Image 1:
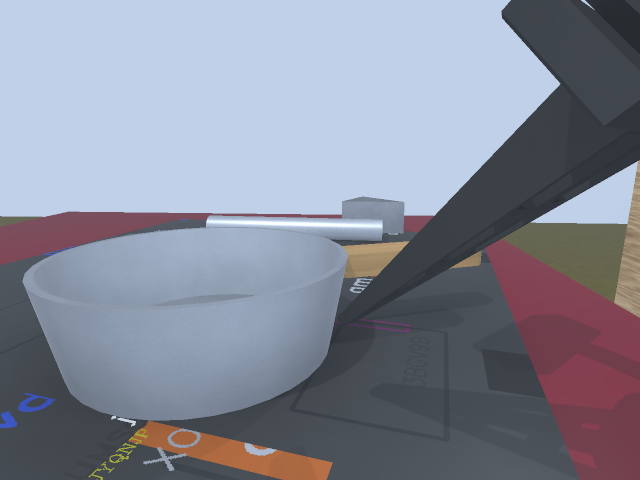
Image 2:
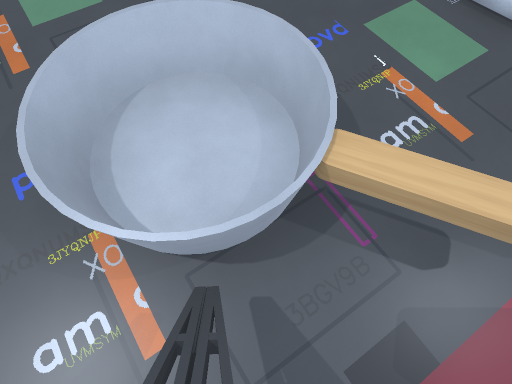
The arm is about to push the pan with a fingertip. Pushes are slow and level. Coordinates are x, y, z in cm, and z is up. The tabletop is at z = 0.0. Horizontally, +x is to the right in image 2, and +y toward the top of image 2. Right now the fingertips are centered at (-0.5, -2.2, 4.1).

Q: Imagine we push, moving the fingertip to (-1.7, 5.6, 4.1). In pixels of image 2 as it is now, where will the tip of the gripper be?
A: (195, 132)

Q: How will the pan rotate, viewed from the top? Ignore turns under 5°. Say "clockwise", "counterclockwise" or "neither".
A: neither

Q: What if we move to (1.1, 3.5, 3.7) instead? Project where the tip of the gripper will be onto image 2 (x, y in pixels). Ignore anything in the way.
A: (249, 172)

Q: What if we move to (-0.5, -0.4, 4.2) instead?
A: (210, 245)

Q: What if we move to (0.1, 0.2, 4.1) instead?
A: (224, 233)

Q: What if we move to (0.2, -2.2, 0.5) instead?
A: (231, 303)

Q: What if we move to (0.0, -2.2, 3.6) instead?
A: (221, 293)

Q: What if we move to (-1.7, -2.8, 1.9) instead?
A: (186, 312)

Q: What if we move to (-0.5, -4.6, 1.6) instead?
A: (212, 356)

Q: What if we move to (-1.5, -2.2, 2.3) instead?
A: (191, 298)
